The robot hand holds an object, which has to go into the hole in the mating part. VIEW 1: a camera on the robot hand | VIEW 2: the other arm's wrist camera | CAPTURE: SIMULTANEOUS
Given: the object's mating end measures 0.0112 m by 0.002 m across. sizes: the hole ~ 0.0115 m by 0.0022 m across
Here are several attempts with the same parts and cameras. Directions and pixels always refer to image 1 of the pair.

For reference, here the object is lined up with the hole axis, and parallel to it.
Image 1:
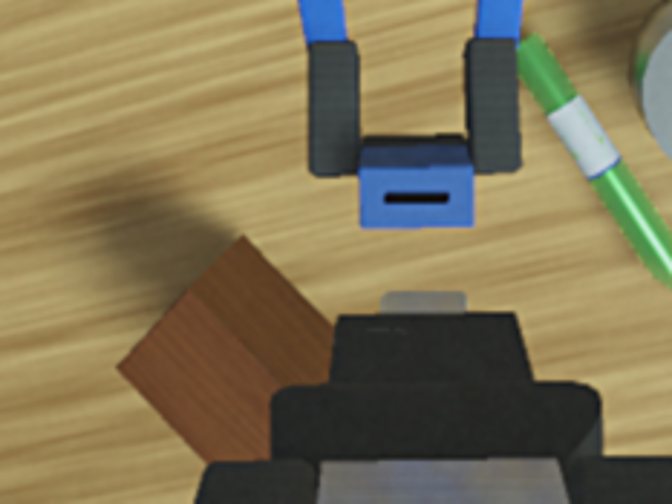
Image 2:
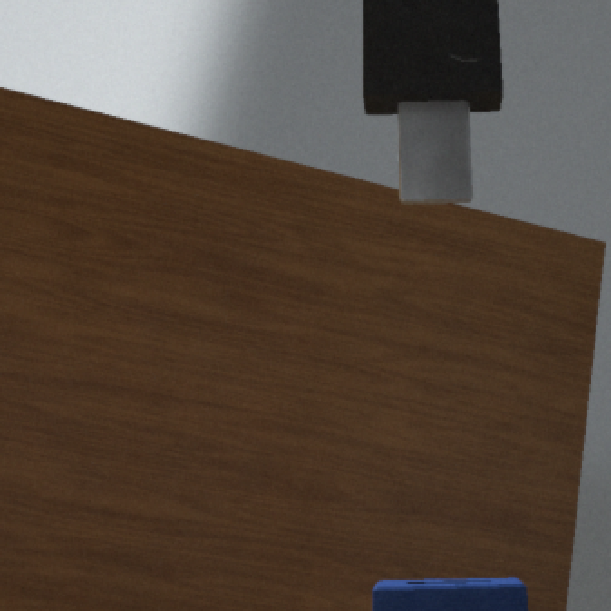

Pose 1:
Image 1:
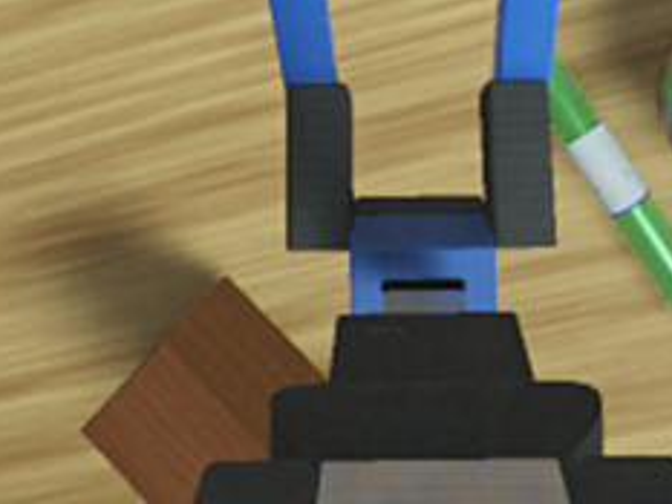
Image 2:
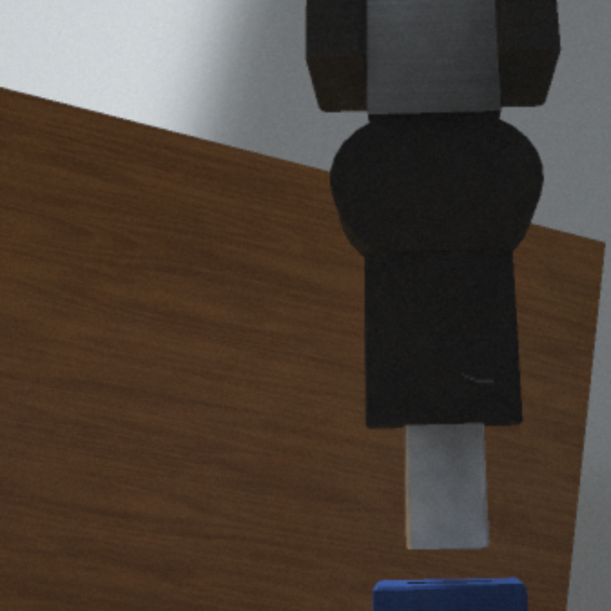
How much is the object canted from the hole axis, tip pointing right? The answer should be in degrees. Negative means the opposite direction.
0
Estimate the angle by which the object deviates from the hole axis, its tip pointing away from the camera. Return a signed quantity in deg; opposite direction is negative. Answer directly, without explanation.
0
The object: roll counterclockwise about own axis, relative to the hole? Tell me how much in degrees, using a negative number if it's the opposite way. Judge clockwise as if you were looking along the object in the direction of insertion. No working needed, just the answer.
0
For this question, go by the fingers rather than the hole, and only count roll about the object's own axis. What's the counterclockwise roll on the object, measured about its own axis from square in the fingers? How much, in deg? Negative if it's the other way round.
0
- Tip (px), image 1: x=424, y=298
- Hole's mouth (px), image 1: x=423, y=287

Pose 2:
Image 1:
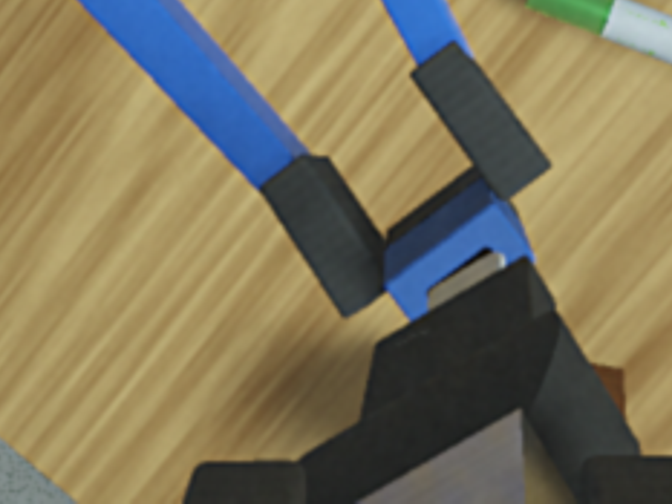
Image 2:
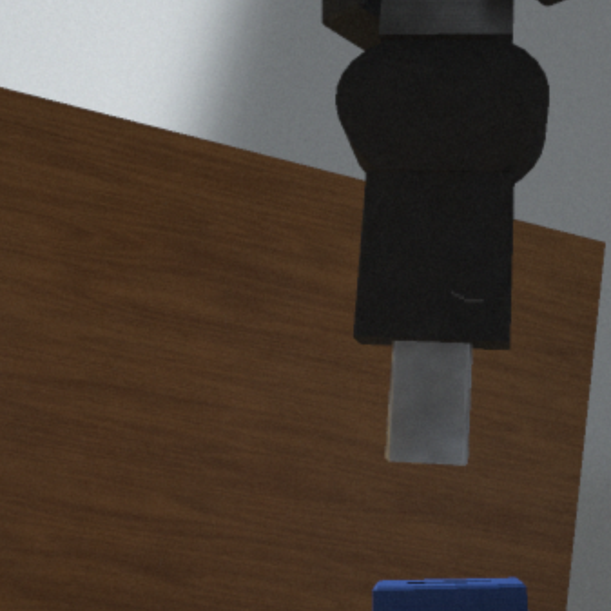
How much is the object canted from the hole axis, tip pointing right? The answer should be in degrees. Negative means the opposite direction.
4
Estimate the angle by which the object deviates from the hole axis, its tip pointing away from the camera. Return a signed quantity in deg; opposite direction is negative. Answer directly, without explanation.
-2
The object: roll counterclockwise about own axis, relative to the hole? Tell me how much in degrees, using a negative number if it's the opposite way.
-5
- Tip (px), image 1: x=466, y=276
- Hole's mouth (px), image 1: x=460, y=274

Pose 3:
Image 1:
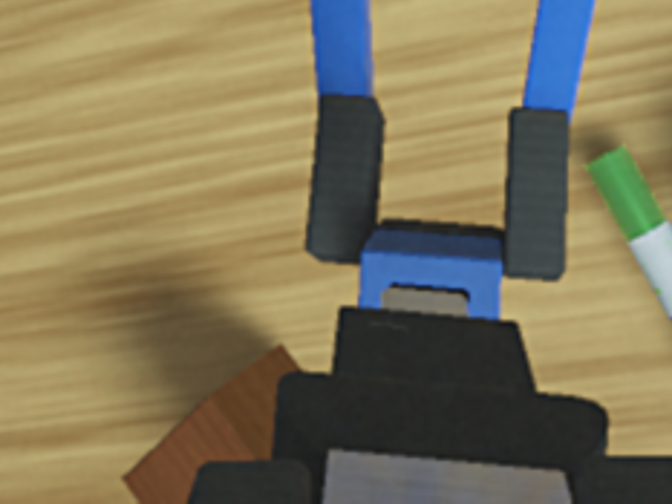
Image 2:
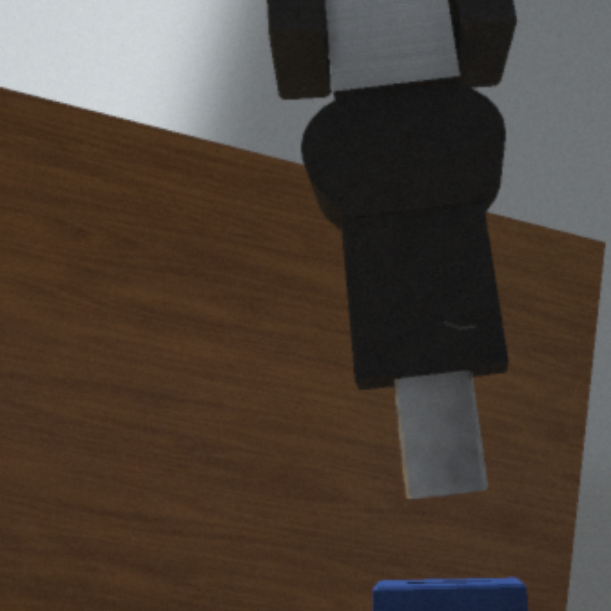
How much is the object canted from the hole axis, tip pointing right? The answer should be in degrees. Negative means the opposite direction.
-5
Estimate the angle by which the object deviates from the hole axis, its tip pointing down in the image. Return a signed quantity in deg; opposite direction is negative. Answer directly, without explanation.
-5
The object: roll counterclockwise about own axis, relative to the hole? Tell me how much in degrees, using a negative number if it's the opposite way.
-2
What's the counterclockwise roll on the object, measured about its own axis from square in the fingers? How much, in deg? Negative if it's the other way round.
-6
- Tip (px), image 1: x=423, y=298
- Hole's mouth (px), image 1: x=428, y=293

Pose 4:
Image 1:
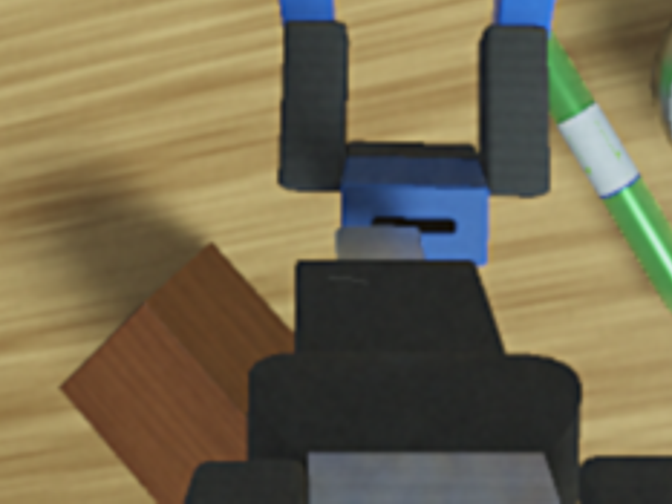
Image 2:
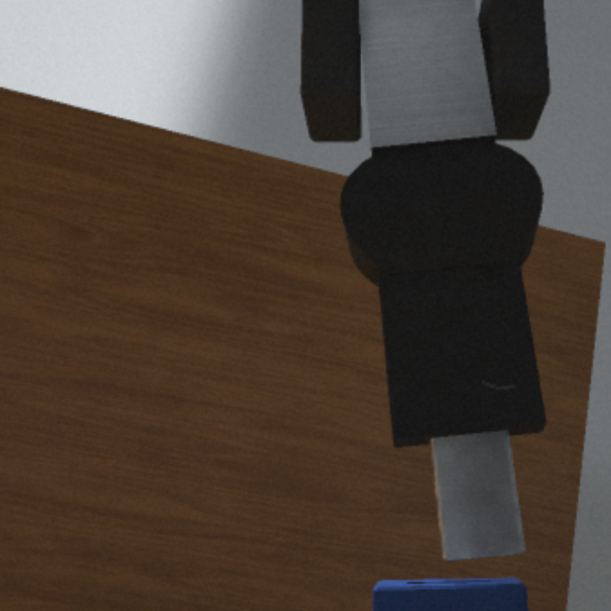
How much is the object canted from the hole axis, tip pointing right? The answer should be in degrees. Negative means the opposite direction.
-4
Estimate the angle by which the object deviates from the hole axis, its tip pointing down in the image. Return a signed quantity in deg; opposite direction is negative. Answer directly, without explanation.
-7
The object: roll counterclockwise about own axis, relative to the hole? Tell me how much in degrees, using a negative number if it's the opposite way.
0
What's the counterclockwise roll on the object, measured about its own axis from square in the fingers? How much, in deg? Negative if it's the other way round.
-3
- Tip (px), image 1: x=376, y=233
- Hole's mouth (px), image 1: x=414, y=225

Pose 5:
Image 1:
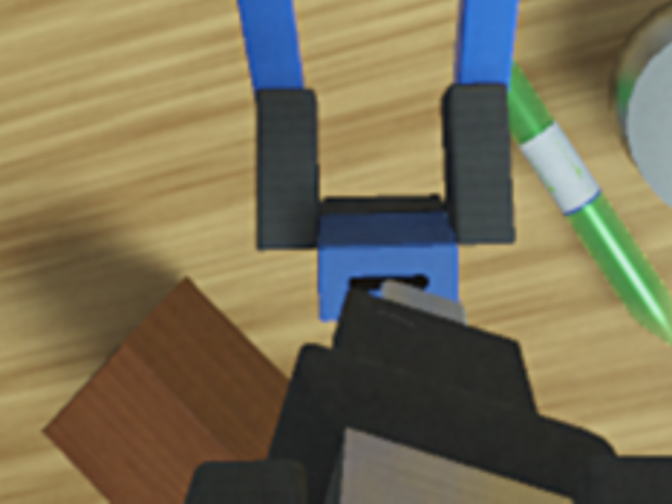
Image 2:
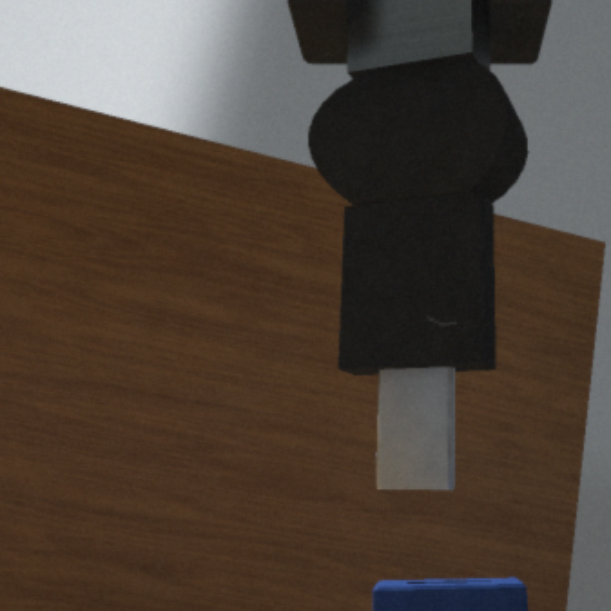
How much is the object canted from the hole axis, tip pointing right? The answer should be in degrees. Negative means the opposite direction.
2
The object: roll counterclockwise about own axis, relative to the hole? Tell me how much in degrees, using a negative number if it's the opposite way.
-18
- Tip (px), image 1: x=422, y=298
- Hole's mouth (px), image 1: x=388, y=283
